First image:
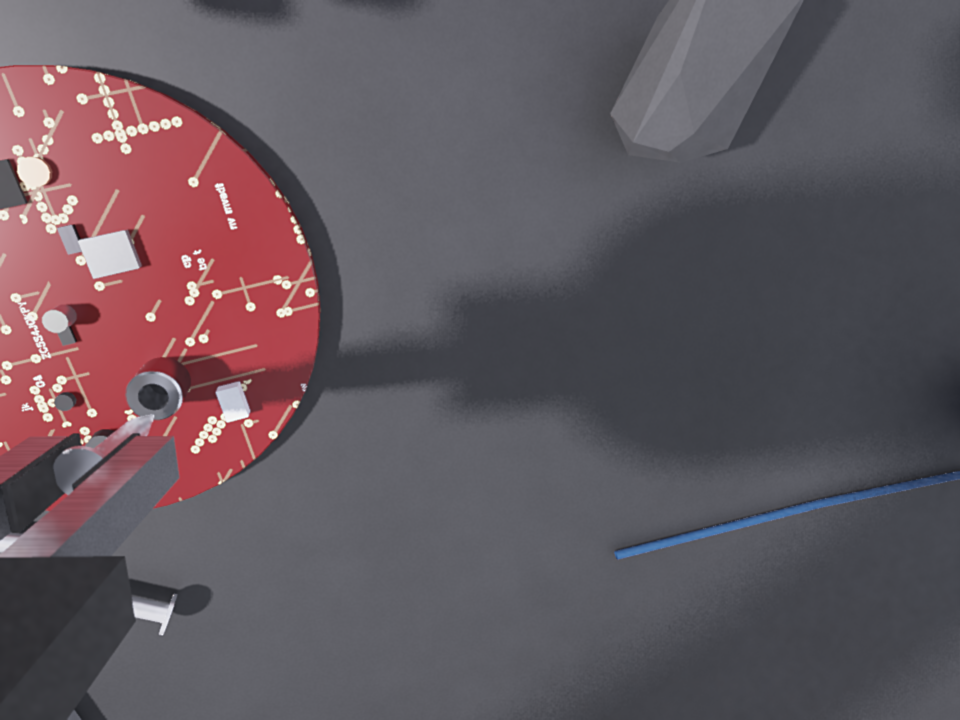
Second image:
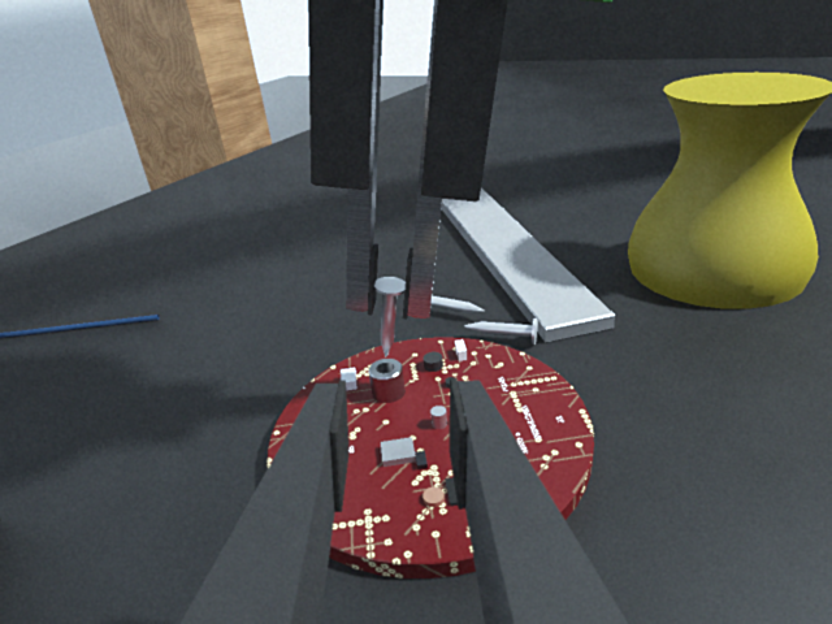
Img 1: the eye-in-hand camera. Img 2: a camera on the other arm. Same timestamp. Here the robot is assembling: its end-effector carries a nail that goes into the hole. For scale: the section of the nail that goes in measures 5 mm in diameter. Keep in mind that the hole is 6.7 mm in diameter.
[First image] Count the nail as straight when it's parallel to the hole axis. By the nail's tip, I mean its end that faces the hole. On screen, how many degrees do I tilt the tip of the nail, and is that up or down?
2°, up
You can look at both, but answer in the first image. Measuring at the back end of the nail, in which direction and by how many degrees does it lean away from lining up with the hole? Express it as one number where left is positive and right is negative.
+10°
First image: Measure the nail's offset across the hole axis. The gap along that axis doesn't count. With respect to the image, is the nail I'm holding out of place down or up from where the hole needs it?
down
